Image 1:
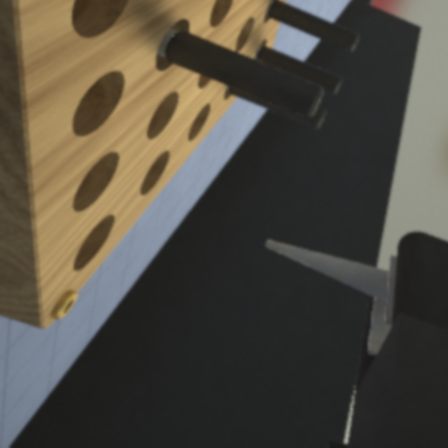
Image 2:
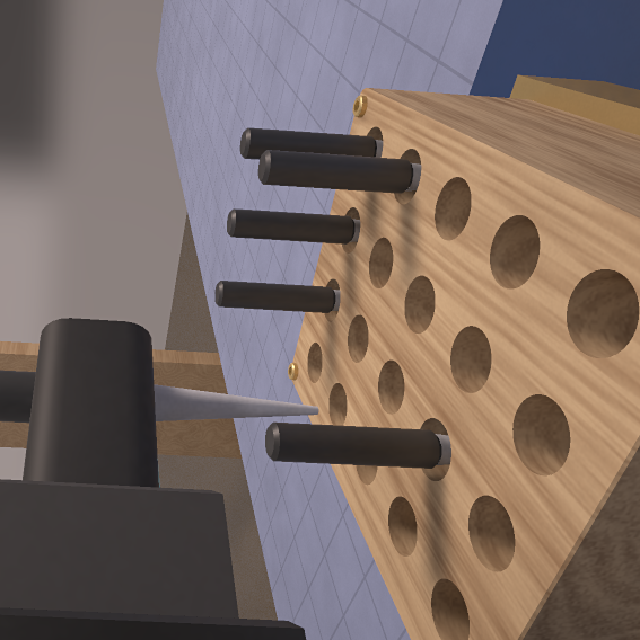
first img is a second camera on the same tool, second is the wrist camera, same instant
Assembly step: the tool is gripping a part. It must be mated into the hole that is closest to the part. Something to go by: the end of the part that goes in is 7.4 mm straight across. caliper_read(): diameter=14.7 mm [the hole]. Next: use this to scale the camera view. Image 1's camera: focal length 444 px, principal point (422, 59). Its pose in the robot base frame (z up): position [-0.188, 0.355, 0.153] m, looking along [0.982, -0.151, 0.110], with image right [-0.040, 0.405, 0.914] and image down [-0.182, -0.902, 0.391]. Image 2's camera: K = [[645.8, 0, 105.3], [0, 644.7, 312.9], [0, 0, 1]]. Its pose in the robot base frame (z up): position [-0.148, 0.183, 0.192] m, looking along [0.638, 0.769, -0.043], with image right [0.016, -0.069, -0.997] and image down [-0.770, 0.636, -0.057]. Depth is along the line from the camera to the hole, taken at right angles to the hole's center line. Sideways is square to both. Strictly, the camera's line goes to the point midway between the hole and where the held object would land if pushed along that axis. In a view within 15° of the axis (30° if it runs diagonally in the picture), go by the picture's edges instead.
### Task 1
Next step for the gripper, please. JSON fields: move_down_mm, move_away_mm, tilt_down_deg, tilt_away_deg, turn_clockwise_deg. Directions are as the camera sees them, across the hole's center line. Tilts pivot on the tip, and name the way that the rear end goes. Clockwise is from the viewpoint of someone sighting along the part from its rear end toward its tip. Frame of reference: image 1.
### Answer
{"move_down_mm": -0.1, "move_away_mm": -2.3, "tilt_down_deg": 0, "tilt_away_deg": 0, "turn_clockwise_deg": 0}
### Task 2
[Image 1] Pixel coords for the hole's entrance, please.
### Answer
(97, 181)
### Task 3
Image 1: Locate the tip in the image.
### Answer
(266, 242)
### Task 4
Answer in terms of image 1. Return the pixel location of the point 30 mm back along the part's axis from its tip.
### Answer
(378, 282)
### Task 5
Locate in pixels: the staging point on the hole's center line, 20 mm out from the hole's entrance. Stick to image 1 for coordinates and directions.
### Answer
(180, 211)
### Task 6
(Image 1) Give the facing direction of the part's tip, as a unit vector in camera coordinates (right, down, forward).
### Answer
[-0.92, -0.39, -0.11]
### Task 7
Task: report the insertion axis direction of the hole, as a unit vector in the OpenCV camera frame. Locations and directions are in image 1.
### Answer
[-0.91, -0.39, -0.11]
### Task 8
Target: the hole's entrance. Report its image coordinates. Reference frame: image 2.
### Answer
(539, 434)
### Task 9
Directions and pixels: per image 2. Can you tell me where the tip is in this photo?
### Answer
(317, 410)
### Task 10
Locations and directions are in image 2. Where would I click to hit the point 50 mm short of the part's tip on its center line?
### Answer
(39, 397)
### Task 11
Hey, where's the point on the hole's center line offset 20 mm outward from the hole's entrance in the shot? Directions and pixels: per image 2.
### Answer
(433, 429)
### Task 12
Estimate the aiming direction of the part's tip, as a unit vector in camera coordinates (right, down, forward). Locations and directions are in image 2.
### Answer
[1.00, 0.05, 0.04]
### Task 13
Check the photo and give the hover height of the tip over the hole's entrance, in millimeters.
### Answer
41.5 mm
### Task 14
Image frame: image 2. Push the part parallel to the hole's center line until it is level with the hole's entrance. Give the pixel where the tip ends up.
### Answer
(540, 422)
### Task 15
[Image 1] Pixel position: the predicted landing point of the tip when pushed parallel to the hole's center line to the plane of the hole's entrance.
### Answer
(100, 182)
